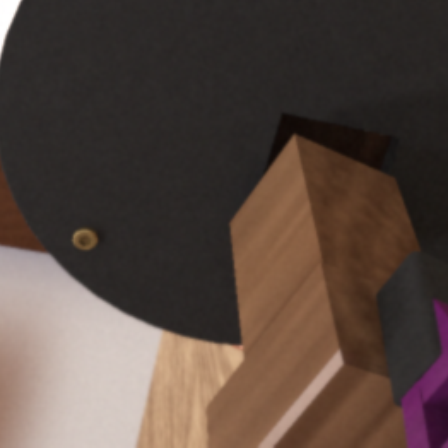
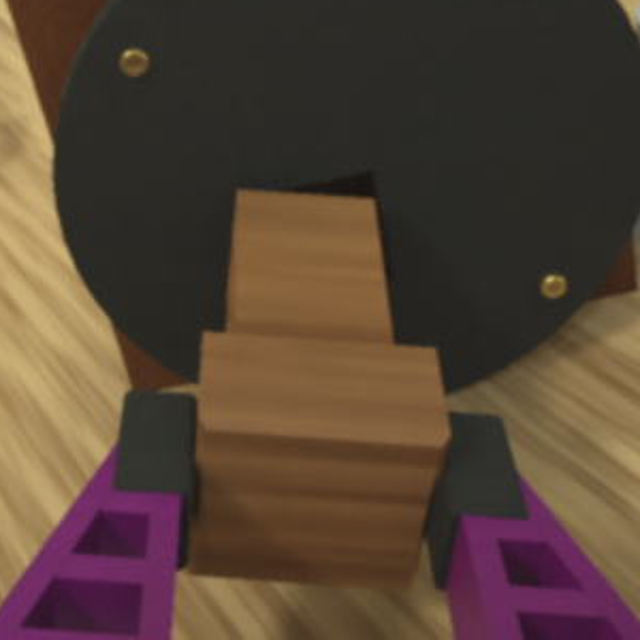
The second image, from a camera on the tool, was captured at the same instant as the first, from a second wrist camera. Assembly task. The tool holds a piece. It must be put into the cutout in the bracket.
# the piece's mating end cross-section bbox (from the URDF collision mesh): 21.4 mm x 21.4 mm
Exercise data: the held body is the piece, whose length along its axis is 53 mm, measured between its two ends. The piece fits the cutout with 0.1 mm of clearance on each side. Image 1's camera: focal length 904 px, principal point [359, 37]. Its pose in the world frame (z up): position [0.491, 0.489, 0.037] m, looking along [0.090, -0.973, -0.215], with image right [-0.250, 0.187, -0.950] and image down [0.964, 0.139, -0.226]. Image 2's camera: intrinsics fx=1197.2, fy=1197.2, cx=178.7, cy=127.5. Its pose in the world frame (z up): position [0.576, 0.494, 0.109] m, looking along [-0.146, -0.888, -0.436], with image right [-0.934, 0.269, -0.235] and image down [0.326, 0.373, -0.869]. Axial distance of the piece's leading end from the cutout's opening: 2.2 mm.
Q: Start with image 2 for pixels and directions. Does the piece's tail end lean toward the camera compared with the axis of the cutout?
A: No
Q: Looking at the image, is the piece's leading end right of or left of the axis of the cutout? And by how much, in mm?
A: Left, 3.3 mm
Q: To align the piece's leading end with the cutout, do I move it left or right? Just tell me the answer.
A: Right
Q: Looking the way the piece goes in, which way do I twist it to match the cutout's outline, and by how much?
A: Counterclockwise, 16°
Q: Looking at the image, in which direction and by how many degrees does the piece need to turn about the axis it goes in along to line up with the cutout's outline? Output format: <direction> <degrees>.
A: counterclockwise 16
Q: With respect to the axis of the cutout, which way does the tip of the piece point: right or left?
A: Right
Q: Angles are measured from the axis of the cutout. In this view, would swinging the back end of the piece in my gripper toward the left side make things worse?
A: Yes
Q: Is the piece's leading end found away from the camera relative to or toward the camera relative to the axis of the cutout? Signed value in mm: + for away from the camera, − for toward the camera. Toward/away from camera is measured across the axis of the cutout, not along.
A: -1.7
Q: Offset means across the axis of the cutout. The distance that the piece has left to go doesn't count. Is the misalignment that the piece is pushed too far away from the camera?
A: No
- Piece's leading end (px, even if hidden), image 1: [312, 198]
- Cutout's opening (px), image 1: [325, 178]
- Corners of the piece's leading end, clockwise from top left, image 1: [295, 135], [390, 177], [328, 255], [233, 220]
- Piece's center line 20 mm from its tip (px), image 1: [330, 278]
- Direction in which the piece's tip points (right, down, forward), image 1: [-0.19, -0.49, 0.85]
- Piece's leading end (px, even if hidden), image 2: [298, 245]
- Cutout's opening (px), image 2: [318, 242]
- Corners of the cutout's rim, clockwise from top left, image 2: [239, 201], [372, 172], [393, 282], [267, 309]
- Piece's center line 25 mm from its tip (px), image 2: [303, 355]
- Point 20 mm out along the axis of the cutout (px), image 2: [335, 313]
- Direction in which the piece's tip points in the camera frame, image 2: [0.05, -0.56, 0.83]
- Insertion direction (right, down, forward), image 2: [-0.02, -0.44, 0.90]
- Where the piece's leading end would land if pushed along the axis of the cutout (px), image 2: [296, 238]
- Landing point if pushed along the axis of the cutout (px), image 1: [311, 192]
